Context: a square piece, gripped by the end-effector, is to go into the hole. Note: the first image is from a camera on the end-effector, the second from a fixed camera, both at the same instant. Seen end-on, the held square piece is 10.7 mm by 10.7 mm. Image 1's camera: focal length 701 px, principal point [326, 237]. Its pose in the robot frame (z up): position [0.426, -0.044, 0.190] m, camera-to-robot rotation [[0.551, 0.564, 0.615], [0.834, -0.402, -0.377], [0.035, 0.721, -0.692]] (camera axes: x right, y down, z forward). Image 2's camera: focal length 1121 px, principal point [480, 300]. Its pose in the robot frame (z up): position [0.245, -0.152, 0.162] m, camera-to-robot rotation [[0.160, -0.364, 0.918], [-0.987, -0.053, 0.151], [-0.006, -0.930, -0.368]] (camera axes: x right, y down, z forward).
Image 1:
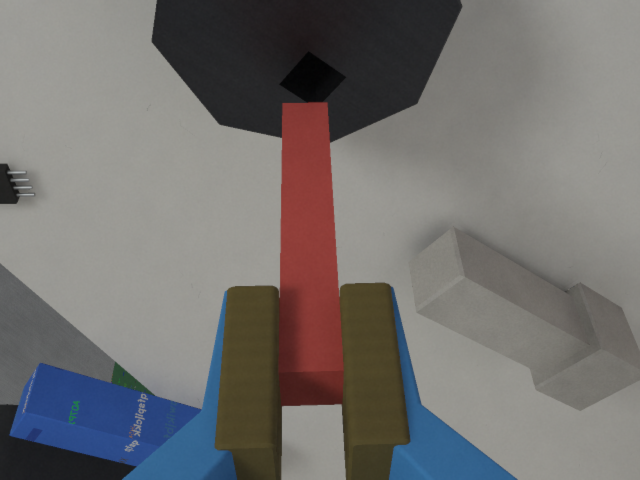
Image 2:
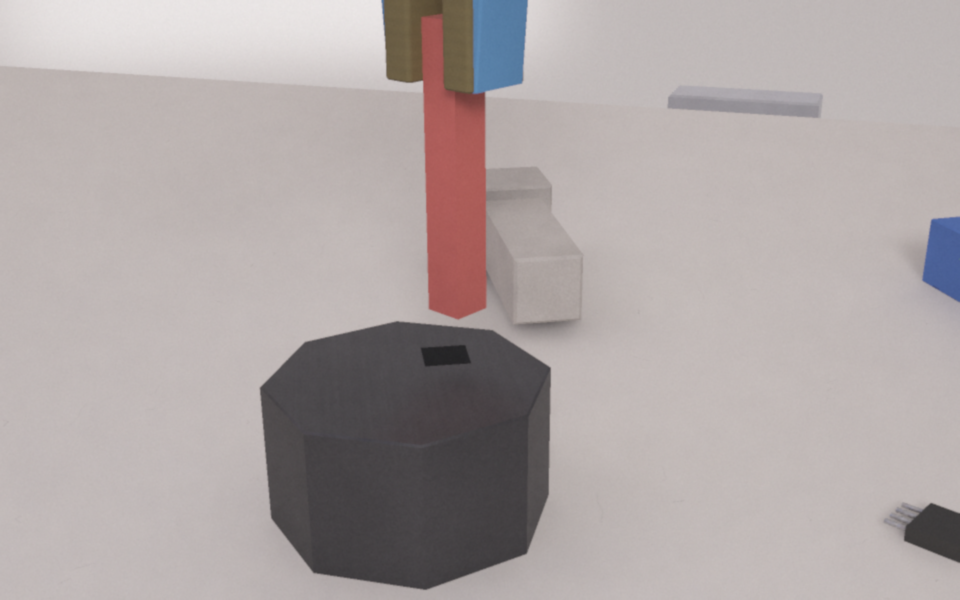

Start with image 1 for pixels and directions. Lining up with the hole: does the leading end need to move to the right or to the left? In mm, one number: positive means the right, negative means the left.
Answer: 2
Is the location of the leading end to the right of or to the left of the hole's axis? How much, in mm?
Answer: left, 2 mm
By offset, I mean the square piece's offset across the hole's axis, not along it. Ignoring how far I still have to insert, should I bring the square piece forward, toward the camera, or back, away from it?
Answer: I should bring it forward.
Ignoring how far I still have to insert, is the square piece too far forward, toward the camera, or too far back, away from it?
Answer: It's too far back.
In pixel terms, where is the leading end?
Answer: [305, 121]
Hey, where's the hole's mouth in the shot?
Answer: [312, 80]
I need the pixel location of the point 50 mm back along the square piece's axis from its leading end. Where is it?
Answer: [309, 277]
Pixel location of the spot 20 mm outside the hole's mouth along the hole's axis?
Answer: [314, 129]
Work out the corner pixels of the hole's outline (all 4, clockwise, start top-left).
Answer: [308, 50], [346, 77], [316, 108], [278, 84]
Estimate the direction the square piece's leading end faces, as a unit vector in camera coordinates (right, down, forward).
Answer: [-0.03, -0.72, 0.69]
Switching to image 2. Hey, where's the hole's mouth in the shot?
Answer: [445, 355]
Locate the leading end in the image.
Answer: [457, 308]
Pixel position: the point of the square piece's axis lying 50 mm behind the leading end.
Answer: [454, 119]
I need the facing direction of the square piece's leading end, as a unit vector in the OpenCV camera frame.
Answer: [0.01, 0.93, 0.37]
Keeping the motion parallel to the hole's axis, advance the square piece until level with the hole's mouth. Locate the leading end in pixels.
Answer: [458, 354]
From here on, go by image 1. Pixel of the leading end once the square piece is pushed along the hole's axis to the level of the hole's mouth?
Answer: [304, 89]
